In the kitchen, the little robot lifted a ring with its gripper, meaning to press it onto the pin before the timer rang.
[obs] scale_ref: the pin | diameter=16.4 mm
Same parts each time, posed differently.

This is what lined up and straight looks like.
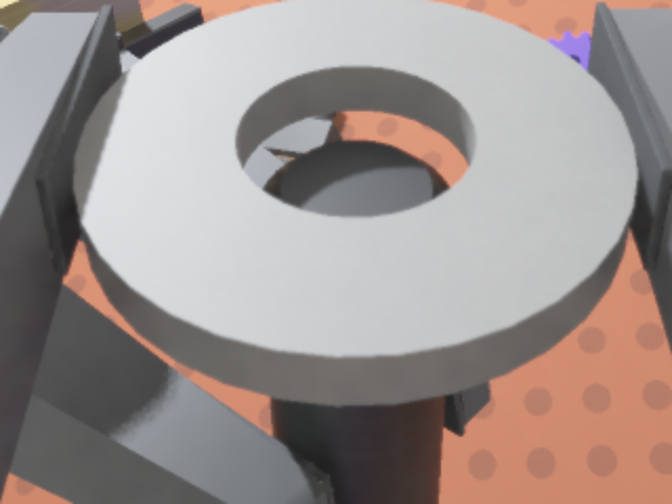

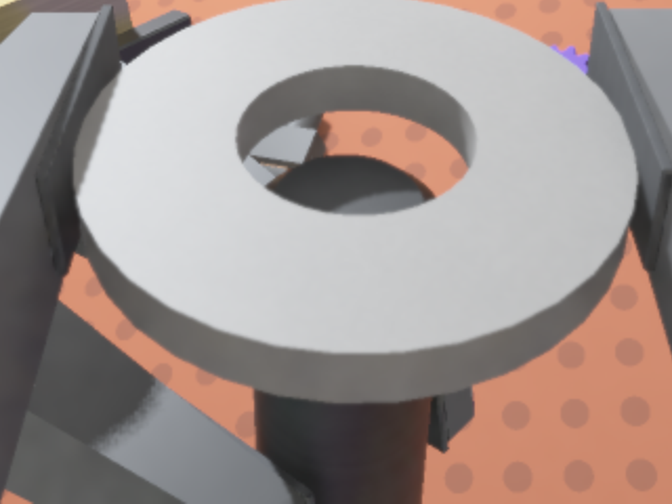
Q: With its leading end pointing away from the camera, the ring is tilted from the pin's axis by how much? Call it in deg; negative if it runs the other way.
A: 0

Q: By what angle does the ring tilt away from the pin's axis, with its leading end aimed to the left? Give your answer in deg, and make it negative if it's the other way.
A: 0

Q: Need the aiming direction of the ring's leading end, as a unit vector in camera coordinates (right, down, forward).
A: [-0.03, 0.86, 0.51]

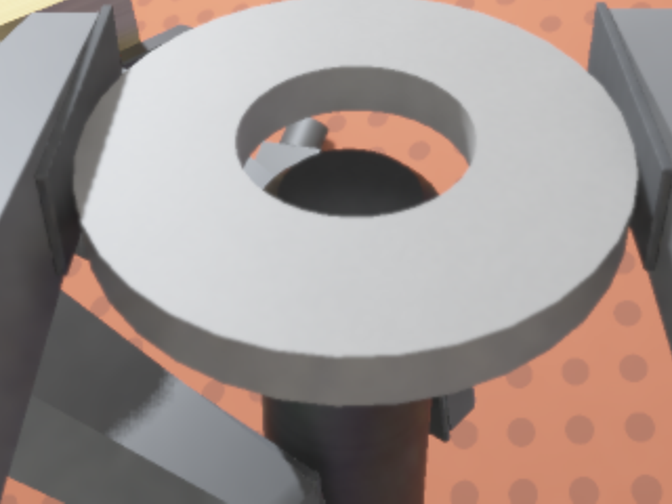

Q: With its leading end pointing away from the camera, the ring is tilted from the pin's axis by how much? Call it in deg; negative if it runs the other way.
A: 2

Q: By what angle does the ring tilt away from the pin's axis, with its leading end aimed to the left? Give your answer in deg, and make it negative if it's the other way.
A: -1

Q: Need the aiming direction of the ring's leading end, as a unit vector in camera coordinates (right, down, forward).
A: [0.00, 0.86, 0.51]

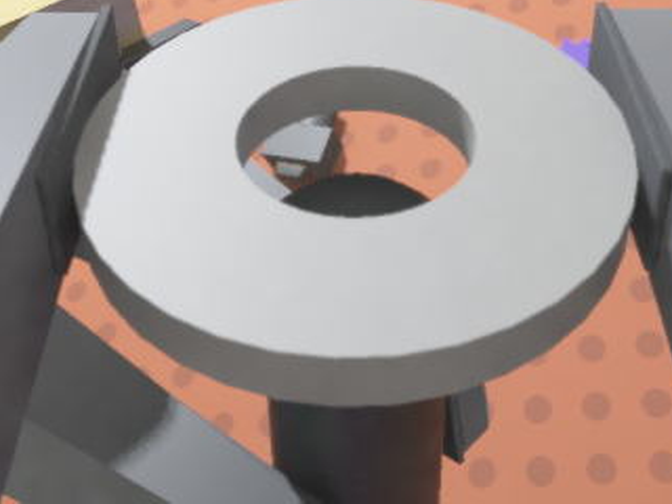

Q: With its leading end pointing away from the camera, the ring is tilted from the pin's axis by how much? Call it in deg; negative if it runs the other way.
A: 0

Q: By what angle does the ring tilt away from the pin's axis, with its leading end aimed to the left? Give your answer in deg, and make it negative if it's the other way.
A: 0

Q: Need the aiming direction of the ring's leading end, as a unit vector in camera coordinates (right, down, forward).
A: [0.00, 0.86, 0.51]

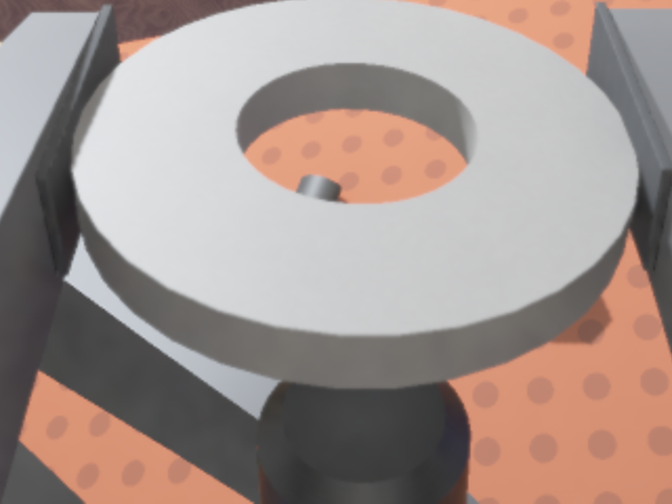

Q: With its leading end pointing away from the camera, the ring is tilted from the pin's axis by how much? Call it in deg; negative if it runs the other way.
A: 0

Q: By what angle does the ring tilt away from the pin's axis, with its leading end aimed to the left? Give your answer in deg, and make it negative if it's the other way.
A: 3

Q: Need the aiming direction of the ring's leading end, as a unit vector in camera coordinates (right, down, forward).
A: [-0.05, 0.88, 0.47]
